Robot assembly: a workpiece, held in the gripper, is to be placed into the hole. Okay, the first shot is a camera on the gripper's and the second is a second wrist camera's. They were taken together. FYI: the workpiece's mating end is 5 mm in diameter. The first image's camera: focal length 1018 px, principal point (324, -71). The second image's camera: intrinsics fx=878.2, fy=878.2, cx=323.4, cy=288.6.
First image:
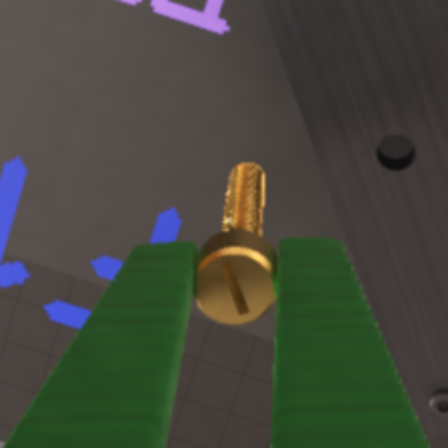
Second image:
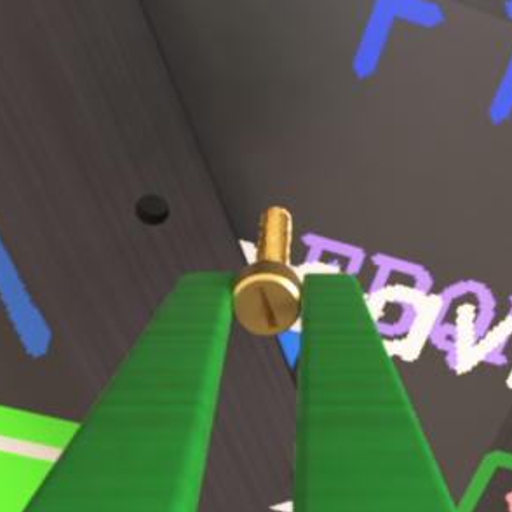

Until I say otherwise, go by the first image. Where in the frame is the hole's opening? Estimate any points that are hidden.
(396, 152)
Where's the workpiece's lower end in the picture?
(247, 178)
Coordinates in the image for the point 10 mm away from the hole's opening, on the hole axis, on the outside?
(397, 183)
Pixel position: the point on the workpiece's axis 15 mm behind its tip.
(241, 230)
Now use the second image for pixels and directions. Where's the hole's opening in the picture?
(152, 209)
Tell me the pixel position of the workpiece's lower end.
(276, 220)
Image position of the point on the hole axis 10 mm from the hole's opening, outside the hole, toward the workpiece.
(146, 234)
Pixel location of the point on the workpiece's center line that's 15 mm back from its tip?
(271, 262)
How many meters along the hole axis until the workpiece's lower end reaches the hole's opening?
0.007 m
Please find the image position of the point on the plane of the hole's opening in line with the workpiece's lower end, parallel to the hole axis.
(274, 203)
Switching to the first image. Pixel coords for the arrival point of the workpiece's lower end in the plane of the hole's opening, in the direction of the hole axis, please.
(253, 156)
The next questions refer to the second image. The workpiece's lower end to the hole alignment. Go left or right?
Left
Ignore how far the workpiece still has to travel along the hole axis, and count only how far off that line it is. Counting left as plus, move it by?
20 mm
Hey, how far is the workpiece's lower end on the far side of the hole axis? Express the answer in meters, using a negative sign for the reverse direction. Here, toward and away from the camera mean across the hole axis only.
-0.003
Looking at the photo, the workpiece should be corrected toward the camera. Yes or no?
No
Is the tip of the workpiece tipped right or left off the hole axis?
Right
